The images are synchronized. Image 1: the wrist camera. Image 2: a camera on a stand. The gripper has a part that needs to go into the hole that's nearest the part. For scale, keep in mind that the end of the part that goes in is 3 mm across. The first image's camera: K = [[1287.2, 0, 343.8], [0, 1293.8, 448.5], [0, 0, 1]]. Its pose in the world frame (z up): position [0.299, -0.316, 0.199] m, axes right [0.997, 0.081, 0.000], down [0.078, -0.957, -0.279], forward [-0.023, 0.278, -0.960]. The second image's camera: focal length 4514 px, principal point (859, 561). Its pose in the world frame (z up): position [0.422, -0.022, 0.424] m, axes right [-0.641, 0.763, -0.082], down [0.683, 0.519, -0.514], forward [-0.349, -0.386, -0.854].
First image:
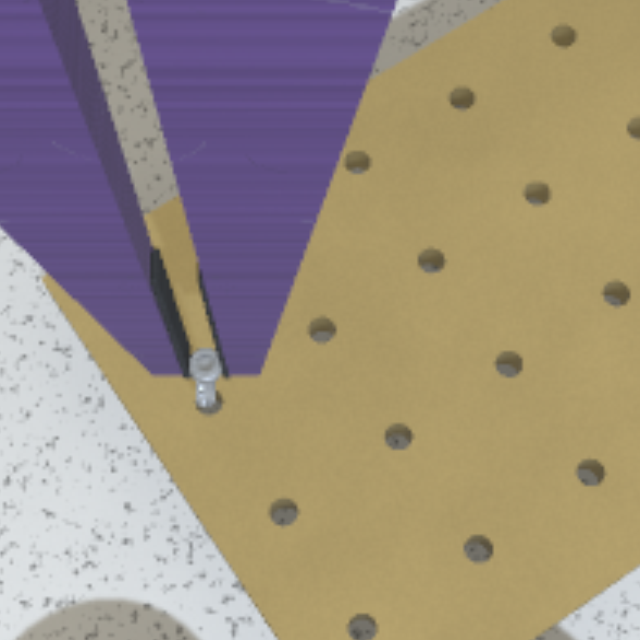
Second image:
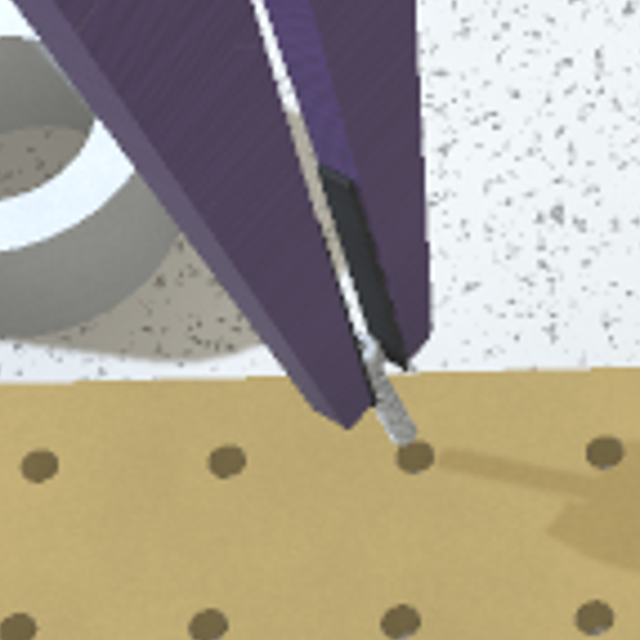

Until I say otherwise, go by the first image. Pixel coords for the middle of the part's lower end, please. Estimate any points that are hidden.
(205, 398)

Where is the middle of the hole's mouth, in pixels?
(209, 401)

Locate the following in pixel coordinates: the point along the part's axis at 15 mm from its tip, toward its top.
(205, 370)

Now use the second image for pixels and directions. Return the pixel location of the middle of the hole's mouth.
(415, 456)

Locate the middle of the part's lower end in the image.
(404, 434)

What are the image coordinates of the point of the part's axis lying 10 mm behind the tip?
(379, 389)

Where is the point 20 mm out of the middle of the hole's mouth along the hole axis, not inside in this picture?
(383, 356)

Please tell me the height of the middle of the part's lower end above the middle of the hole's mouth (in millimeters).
3.7 mm

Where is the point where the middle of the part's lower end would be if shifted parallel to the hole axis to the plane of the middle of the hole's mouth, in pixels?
(410, 452)

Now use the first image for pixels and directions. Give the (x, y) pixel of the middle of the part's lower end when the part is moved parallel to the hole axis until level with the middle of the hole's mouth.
(208, 406)

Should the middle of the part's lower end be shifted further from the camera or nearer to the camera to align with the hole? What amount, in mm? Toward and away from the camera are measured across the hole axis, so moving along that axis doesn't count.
further, 0.7 mm

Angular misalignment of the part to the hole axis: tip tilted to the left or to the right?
left

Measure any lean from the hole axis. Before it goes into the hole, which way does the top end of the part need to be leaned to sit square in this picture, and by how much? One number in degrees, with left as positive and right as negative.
5°
